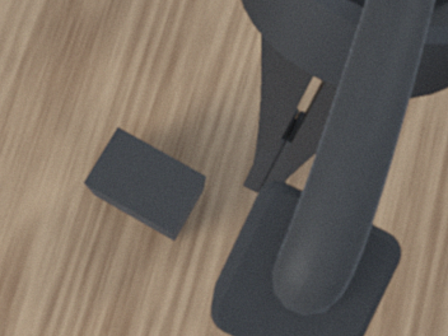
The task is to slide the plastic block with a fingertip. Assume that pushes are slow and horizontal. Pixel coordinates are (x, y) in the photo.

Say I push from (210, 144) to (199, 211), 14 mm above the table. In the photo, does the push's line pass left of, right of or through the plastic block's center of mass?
Right of it

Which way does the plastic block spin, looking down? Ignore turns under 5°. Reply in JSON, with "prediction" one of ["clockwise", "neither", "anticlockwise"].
{"prediction": "clockwise"}
